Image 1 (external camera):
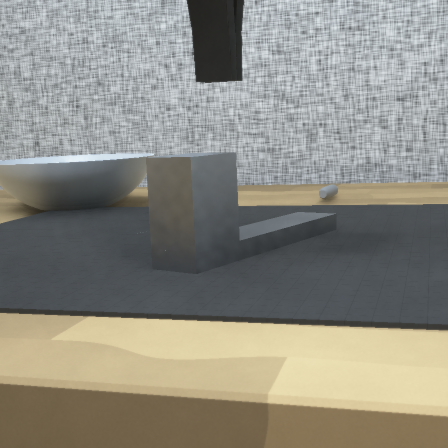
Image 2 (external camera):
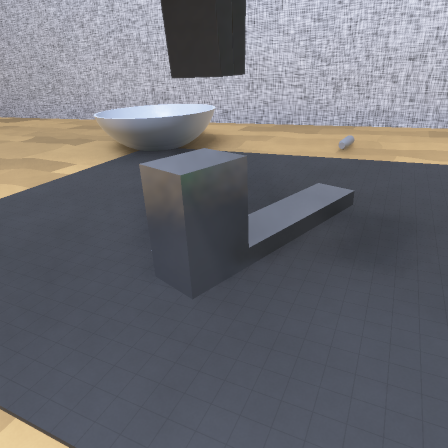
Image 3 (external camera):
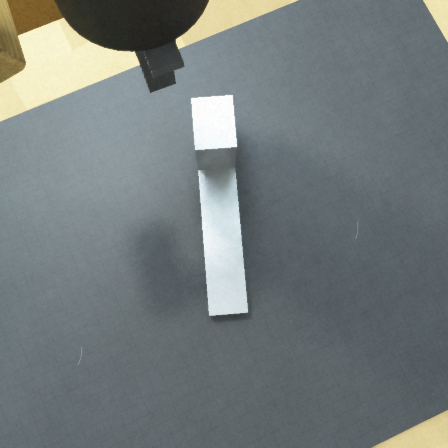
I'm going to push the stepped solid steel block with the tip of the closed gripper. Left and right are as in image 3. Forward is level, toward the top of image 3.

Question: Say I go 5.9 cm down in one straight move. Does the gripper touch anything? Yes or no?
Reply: No
